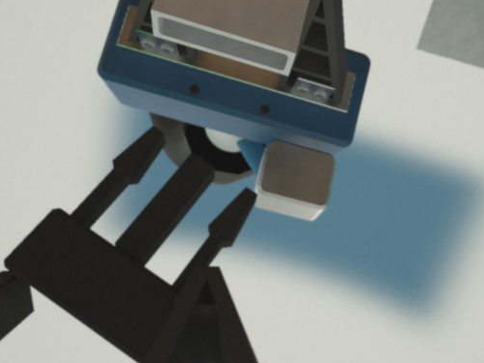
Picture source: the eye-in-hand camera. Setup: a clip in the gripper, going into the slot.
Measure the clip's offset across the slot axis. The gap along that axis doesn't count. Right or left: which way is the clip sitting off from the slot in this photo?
right
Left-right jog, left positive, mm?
4.5 mm
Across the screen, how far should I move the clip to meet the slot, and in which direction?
4.5 mm to the left
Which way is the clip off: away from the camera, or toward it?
away
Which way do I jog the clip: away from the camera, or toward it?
toward
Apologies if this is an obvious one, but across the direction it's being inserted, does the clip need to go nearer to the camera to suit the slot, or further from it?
nearer
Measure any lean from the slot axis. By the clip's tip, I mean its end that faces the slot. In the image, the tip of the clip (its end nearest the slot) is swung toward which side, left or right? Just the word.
right
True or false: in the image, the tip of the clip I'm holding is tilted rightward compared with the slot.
True
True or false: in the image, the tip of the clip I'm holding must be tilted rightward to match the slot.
False
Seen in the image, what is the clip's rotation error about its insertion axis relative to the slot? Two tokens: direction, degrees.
anticlockwise 3.5
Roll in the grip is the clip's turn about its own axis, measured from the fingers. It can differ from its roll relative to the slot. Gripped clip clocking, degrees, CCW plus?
-12.2°
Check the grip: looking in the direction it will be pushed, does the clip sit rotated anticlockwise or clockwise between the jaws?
It sits rotated clockwise between the jaws.
